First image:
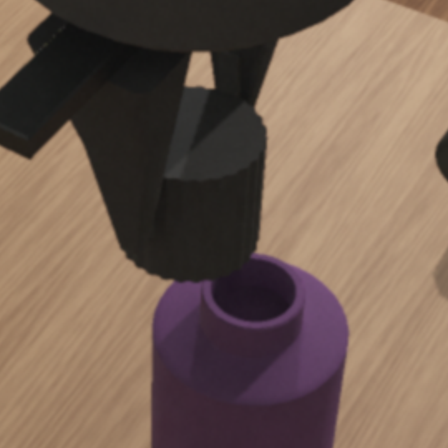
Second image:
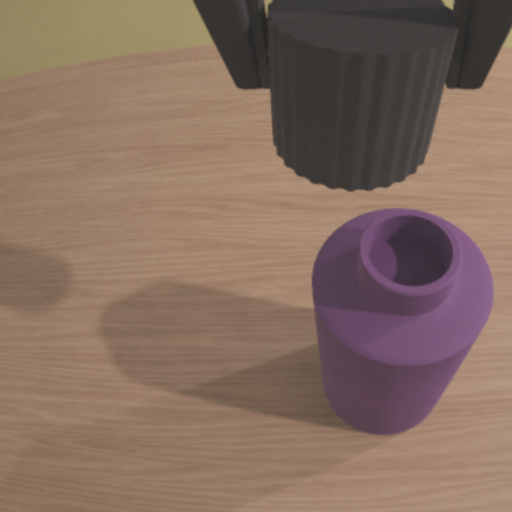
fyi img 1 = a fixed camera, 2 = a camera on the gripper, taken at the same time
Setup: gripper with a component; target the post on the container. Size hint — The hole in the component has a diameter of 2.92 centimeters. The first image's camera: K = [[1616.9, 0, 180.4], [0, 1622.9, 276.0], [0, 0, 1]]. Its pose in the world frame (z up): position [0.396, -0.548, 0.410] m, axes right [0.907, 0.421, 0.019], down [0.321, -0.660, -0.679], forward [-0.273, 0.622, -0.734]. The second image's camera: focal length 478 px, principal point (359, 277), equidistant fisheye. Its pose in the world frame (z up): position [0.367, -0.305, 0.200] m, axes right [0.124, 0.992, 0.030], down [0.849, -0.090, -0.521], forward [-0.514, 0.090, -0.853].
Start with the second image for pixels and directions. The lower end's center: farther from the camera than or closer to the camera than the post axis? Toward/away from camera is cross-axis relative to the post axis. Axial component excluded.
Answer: Farther
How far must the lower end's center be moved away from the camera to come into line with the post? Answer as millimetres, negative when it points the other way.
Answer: -9.1
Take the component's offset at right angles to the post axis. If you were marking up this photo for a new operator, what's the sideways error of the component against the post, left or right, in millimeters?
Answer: Left, 17.1 mm
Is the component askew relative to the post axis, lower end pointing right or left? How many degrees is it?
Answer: 3 degrees left
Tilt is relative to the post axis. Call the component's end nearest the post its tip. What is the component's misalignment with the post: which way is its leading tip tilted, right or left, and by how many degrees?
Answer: Left, 3 degrees
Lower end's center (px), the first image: (187, 233)
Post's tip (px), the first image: (253, 289)
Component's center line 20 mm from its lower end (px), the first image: (190, 170)
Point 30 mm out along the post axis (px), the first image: (259, 207)
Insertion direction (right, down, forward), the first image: [-0.02, 0.68, 0.73]
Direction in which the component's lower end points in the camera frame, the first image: [-0.03, 0.72, 0.69]
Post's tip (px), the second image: (410, 249)
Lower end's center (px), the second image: (351, 135)
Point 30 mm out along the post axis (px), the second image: (427, 167)
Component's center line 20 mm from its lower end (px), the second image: (358, 60)
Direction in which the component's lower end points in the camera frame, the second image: [-0.08, 0.54, 0.84]
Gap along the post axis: 28.6 mm
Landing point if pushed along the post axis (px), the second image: (349, 214)
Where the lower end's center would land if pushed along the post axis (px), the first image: (185, 311)
